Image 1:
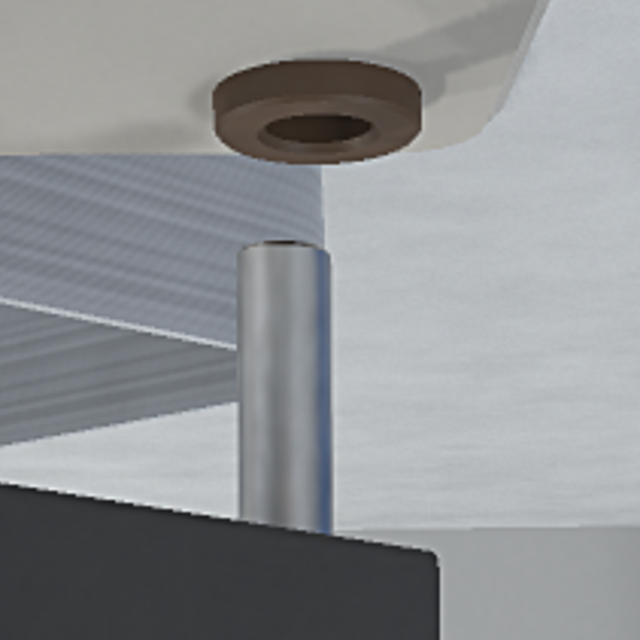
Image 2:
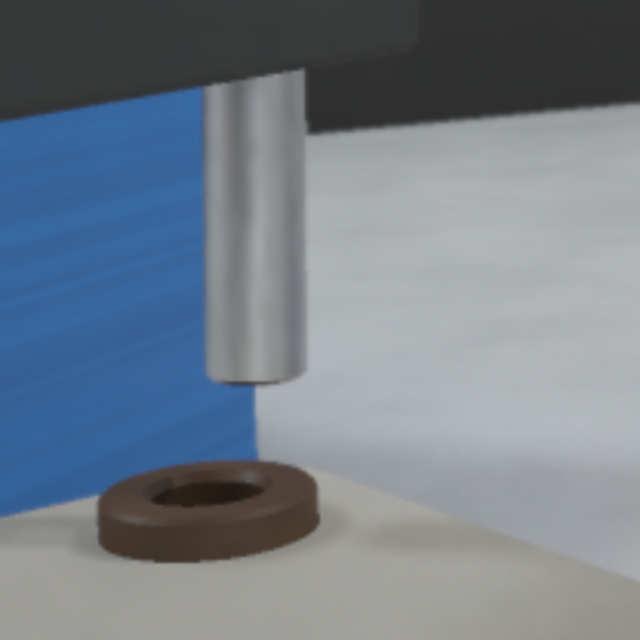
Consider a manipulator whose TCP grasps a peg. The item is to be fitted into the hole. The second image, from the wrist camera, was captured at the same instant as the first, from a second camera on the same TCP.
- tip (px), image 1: [283, 251]
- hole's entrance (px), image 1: [319, 134]
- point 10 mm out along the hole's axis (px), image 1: [325, 264]
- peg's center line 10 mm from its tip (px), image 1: [285, 379]
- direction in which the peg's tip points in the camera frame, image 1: [-0.01, -1.00, -0.02]
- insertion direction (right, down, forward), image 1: [-0.05, -1.00, 0.00]
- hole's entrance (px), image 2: [207, 487]
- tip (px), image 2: [256, 375]
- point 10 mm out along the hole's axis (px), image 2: [201, 350]
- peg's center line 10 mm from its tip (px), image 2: [254, 237]
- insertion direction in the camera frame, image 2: [0.05, 1.00, 0.00]
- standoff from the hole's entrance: 8.2 mm
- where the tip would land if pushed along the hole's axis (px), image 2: [261, 487]
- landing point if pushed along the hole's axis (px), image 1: [278, 146]
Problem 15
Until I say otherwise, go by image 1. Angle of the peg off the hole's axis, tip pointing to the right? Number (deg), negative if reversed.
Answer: 2
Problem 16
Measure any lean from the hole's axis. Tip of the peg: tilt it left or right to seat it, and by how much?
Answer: Left by 2°
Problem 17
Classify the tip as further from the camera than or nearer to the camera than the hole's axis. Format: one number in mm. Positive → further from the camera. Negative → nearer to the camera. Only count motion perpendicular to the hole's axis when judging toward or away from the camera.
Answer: 2.6
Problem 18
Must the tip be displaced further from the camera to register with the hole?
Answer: no
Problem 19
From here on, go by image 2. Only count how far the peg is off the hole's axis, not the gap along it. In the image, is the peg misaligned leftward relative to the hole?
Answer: No
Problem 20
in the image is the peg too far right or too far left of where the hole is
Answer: too far right
